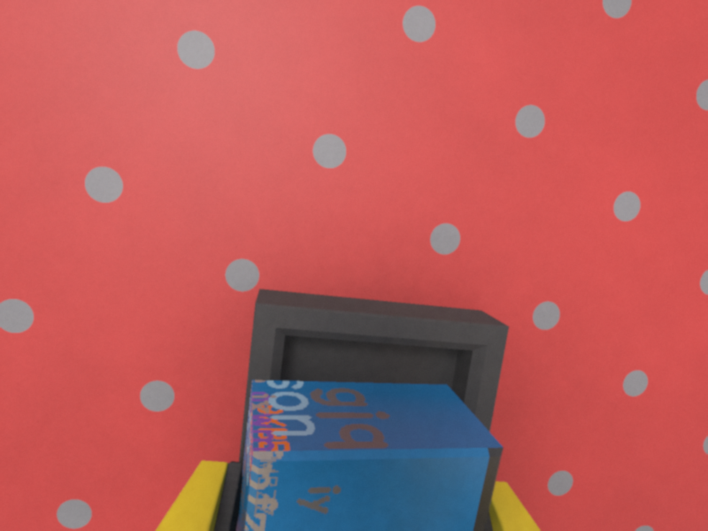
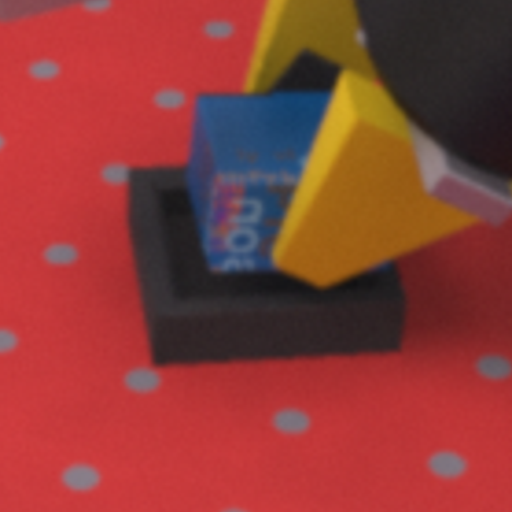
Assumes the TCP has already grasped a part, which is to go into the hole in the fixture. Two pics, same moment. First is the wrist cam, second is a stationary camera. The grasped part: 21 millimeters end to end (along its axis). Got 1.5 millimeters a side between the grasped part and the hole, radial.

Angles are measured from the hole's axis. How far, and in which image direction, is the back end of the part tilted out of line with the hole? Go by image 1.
3.5° to the right
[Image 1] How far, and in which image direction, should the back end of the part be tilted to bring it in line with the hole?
3.5° to the left
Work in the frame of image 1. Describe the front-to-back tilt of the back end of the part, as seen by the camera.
Leaning away from the camera
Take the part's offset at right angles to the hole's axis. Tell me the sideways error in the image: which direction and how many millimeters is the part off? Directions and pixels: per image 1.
Left, 7 mm
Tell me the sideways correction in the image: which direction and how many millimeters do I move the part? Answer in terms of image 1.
Right, 7 mm
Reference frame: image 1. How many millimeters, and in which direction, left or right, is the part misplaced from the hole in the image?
7 mm, left
